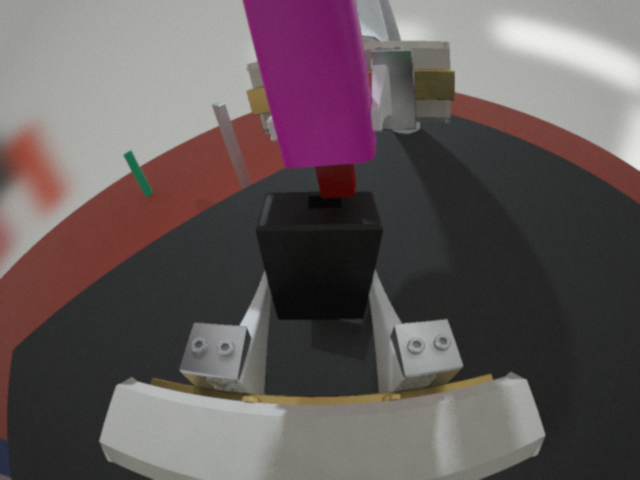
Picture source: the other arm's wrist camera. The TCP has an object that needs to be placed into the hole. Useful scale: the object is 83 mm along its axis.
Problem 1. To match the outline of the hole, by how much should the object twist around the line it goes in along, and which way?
Anticlockwise, 12°.
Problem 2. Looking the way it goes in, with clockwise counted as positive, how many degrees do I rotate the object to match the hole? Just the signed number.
-12
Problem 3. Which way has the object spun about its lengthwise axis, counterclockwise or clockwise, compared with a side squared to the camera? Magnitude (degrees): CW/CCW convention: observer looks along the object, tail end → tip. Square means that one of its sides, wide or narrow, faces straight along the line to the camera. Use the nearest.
Clockwise, 13 deg
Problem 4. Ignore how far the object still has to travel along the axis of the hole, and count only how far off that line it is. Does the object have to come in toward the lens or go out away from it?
in
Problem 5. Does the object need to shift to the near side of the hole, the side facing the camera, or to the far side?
near
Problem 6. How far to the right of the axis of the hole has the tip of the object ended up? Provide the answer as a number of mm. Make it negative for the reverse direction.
4.9
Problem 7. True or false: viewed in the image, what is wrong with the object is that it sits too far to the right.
True
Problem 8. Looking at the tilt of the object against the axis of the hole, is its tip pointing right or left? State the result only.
Right
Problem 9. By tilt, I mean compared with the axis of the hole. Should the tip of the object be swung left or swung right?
It should be swung left.
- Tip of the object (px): x=339, y=191
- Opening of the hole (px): x=325, y=201
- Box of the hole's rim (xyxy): [308, 195, 342, 208]
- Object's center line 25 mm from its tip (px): x=327, y=123
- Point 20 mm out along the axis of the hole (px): x=325, y=149
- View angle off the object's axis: 59 deg
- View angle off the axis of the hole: 55 deg
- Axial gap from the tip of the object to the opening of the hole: 3.0 mm
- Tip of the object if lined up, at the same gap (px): x=325, y=194
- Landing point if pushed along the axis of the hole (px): x=339, y=198
